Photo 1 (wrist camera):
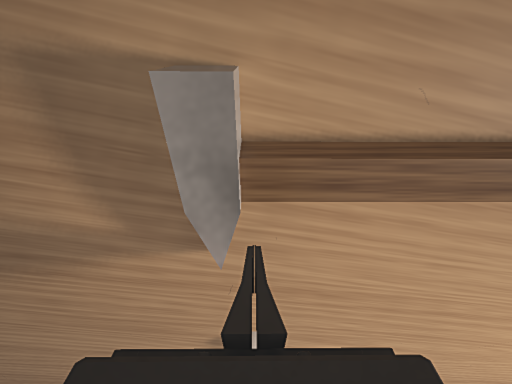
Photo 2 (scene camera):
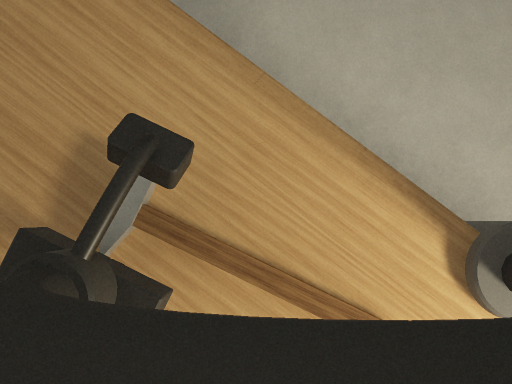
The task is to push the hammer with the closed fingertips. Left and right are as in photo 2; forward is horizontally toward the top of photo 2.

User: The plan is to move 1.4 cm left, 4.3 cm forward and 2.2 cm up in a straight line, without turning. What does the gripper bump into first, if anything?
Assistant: The hammer
